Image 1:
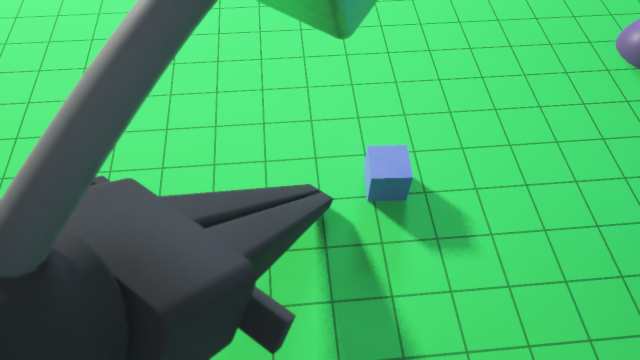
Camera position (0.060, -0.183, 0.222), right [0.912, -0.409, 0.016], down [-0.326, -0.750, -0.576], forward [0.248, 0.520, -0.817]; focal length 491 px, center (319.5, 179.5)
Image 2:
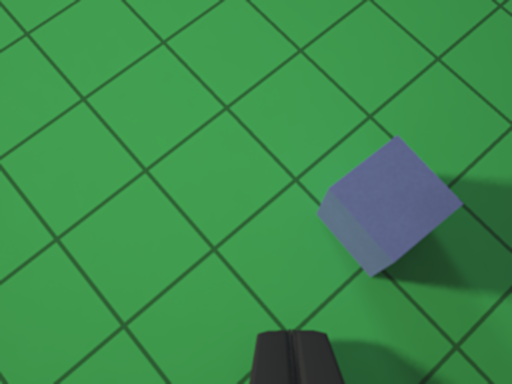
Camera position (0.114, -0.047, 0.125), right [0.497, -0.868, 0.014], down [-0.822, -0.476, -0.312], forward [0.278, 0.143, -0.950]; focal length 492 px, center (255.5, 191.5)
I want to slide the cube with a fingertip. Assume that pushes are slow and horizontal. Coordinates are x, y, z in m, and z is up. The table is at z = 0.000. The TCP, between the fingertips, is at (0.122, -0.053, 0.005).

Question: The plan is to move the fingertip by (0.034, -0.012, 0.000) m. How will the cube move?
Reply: It slides, and turns counterclockwise by about 40° (seen from above).

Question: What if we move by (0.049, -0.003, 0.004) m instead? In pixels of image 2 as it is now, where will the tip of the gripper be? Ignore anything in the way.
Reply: (396, 166)

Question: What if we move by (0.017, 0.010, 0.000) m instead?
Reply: (290, 251)

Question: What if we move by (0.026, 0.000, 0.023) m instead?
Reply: (361, 217)
